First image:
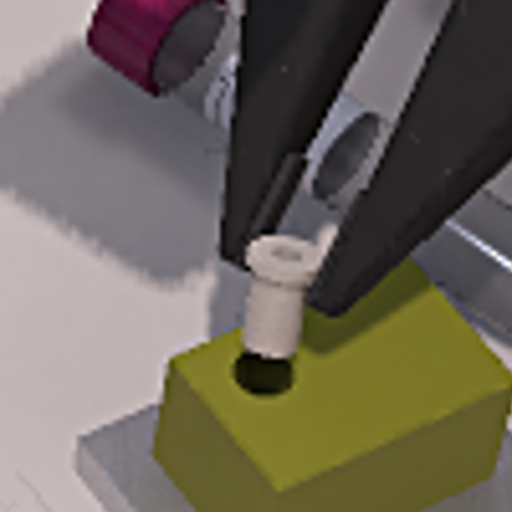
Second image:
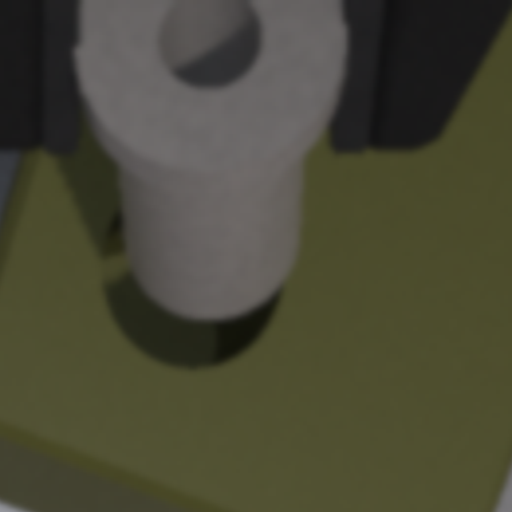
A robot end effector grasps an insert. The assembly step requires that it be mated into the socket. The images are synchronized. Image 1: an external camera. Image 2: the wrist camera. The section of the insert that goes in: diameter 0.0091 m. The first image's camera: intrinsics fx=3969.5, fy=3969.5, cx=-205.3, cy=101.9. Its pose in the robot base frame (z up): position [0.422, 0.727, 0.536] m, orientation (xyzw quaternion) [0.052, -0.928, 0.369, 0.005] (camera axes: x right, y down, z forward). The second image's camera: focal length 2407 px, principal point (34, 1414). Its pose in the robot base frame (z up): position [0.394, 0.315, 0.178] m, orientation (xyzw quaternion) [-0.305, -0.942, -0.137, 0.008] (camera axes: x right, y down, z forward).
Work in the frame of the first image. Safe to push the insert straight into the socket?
No. Swing the insert's rear end 20 deg toward the viewer, pivoting on its tip. Then slide it straight in.
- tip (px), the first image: (270, 342)
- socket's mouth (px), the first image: (263, 373)
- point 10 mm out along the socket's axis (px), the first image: (272, 334)
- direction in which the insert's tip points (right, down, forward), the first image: [-0.10, 0.89, 0.45]
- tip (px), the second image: (212, 234)
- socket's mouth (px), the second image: (193, 269)
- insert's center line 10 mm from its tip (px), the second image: (211, 123)
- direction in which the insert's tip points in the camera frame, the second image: [0.08, 0.04, 1.00]
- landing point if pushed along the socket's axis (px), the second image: (189, 263)
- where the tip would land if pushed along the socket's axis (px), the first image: (263, 371)
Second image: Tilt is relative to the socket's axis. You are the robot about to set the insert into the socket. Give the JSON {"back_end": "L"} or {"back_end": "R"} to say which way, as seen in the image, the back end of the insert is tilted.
{"back_end": "L"}
